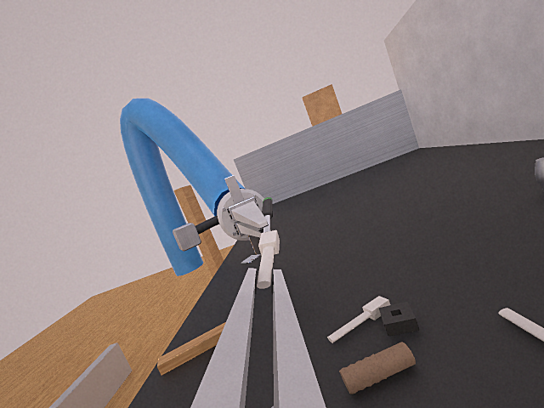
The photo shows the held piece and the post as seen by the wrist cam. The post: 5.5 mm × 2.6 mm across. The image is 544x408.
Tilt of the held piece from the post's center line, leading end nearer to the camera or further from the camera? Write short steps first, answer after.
If it were straight, the held piece would be seen about 20° from end-on
It's seen about 24° from end-on
Its rear end leans 24 - 20 = 4° further from the camera, so its leading end points nearer to the camera
=> nearer
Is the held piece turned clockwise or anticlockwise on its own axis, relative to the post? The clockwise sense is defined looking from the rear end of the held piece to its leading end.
clockwise
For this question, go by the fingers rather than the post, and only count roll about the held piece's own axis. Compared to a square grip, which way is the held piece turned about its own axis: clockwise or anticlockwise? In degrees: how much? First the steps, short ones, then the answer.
Across its leading end, its midline runs from (262, 238) to (278, 235)
Square in the fingers, that would run from (262, 236) to (278, 237)
So it's rolled about 17° anticlockwise
=> anticlockwise, 17°
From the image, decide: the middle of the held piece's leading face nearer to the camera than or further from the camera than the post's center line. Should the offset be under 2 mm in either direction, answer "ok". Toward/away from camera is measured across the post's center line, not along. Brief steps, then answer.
Leading end at (270, 237), post at (266, 233)
Gap along the axis ≈ 12.1 mm
Pushed straight on, it lands at (270, 231)
Its miss has a component of 1.4 px nearer to the camera
Scale that way ≈ 1.17 px/mm
Offset = 1.4 / 1.17 = 1.2 mm
=> ok
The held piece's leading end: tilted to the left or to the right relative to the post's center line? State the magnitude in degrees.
right, 3°
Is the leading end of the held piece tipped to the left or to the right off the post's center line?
right
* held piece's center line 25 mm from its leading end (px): (268, 251)
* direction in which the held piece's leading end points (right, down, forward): [0.08, -0.32, 0.95]
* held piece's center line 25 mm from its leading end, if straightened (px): (270, 249)
